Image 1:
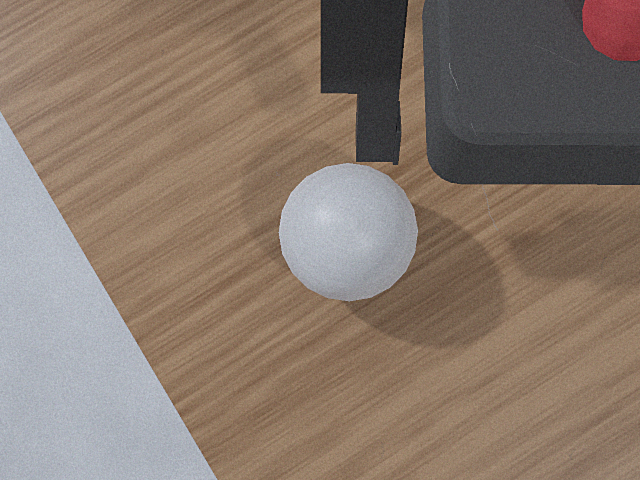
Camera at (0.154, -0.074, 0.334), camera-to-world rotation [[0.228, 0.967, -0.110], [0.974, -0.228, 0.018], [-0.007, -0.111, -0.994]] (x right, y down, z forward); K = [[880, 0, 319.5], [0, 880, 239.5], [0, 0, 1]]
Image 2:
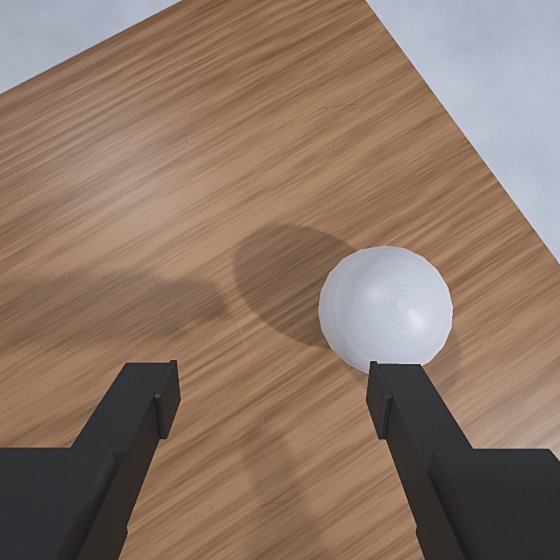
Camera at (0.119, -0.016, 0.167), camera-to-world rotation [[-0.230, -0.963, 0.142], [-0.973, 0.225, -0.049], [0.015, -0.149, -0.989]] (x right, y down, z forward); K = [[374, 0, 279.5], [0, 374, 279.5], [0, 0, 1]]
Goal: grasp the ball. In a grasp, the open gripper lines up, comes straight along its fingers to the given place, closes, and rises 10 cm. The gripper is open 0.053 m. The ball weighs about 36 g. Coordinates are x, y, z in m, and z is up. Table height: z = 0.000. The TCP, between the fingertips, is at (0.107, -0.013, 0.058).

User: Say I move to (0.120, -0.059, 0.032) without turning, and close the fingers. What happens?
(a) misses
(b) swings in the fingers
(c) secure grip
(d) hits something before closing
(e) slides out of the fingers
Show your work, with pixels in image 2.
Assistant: Open fingertips: (316, 305) and (462, 306)
Their height above the table: 0.032 m
Way in: clear.
The fingers overlap it by 0.018 m from their tips.
Width at the pads: 0.045 m
Once gripped, the pads press on it about 15° from head-on.
Weight: about 36 g
Center of mass: (382, 309)
The pads can hold that.
Answer: c

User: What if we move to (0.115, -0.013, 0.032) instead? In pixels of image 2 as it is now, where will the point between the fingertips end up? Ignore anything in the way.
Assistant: (268, 348)

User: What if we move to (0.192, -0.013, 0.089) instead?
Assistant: (190, 29)

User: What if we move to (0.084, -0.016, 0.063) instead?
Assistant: (308, 468)

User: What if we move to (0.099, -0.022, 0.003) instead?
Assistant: (299, 379)

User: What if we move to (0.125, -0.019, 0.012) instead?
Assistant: (278, 321)

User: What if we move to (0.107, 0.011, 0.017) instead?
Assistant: (213, 382)

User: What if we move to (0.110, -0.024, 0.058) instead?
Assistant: (310, 362)

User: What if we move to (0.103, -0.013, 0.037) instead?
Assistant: (276, 384)
